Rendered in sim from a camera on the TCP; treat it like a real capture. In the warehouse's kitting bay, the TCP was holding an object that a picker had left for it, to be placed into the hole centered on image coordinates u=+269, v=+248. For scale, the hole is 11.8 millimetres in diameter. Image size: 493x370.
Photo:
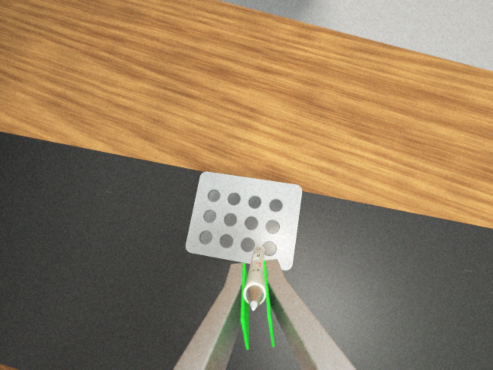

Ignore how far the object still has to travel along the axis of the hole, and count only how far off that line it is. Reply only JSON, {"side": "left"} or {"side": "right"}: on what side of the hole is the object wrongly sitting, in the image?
{"side": "left"}

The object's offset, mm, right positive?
-9 mm

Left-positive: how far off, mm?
9 mm

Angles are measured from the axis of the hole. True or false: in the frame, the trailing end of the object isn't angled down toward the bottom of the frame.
False

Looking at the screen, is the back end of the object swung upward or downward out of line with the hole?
downward

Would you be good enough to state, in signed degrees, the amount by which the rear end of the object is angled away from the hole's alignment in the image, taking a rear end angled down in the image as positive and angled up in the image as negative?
+8°

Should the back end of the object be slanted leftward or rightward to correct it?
It should be slanted leftward.
